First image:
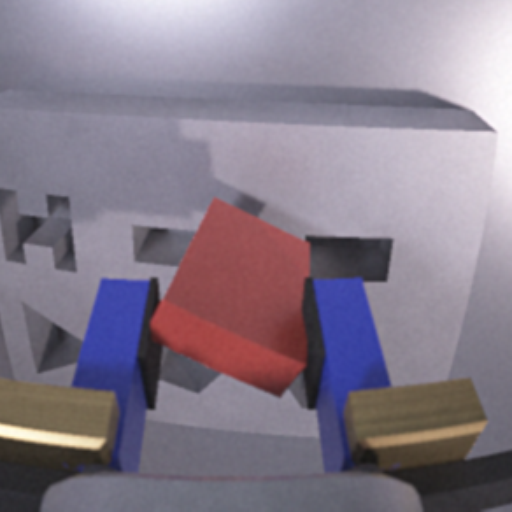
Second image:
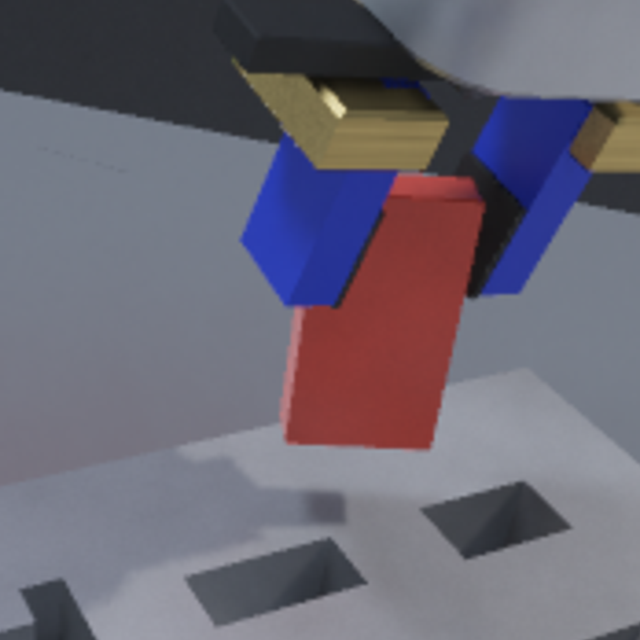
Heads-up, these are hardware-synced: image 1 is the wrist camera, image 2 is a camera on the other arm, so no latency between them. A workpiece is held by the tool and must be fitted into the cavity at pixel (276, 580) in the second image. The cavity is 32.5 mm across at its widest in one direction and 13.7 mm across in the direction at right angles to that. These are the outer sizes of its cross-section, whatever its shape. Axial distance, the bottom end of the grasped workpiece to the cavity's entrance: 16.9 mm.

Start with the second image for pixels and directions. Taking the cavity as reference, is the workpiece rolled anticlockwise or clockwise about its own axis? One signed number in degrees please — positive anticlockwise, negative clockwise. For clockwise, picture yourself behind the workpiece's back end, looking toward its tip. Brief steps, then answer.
Across its tip, its midline runs from [284, 430] to [423, 437]
Matched to the cavity, that would run from [293, 448] to [412, 420]
So it's rolled about 25° clockwise
So: -25
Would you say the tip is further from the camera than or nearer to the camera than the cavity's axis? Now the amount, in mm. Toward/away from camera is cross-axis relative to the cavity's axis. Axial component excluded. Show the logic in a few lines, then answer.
The second image: tip at [354, 434], cavity at [276, 580]
The first image: tip at [254, 234], cavity at [182, 248]
Let g be the gap along the axis, d the offset away from the second image's camera, and s the offset to the right in the second image
s ≈ 9.1 mm
In the second image it looks 30.9 mm out along the axis: 0.73 g + 0.68 d - 0.02 s = 30.9
In the first image it looks -11.8 mm out along the axis: 0.52 g - 0.83 d + 0.22 s = -11.8
Solving: g = 17.1 mm, d = 27.3 mm
So: further, 27.3 mm
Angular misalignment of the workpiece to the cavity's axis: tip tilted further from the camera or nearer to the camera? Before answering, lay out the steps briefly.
Tip at [354, 434]
50 mm back along its center line: [394, 204]
If it were straight, that would be at [401, 209]
The difference has a component of 3.4 px further from the camera
At about 2.52 px/mm, that's 3.4 / 2.52 = 1.3 mm
Its back end leans asin(1.3 / 50) = 1° that way, so its tip points nearer to the camera
So: nearer
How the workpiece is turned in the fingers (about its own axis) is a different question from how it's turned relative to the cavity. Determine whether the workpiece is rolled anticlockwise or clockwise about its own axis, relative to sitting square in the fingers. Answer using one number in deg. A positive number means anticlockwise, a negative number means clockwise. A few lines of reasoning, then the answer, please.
Across its tip, its midline runs from [284, 430] to [423, 437]
Square in the fingers, that would run from [294, 449] to [411, 419]
So it's rolled about 26° clockwise
So: -26
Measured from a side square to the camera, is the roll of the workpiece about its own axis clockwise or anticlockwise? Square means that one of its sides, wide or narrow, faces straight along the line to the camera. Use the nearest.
anticlockwise
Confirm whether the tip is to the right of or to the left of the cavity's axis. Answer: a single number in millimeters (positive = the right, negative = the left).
9.1
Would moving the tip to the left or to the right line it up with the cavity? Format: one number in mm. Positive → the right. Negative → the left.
-9.1
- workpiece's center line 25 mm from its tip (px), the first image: [243, 278]
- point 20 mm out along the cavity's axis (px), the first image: [166, 281]
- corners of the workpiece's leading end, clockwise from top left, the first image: [215, 198], [307, 243], [291, 268], [201, 224]
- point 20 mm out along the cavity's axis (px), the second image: [291, 499]
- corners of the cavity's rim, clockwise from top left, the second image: [182, 577], [330, 536], [368, 583], [216, 628]
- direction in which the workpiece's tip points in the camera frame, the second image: [-0.06, 0.85, 0.52]
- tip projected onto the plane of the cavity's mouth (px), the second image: [340, 499]
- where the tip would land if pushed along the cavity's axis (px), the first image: [260, 208]
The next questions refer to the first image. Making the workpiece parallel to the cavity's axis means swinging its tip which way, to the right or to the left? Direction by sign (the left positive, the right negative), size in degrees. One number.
1
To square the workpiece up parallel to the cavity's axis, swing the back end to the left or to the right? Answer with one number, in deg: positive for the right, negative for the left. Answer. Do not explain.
1
